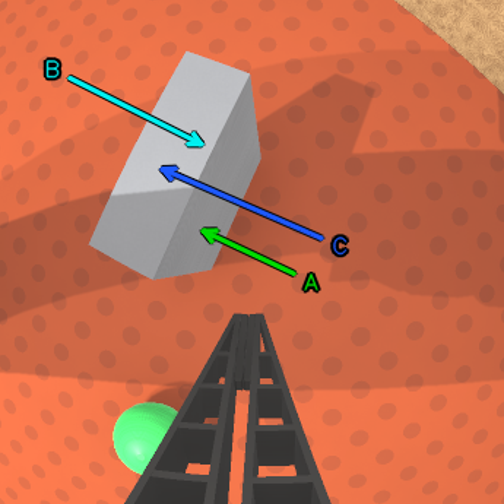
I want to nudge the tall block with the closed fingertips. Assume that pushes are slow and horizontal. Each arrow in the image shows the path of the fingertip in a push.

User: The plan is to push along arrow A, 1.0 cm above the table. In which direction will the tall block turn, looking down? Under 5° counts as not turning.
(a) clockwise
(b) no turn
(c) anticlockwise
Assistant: a
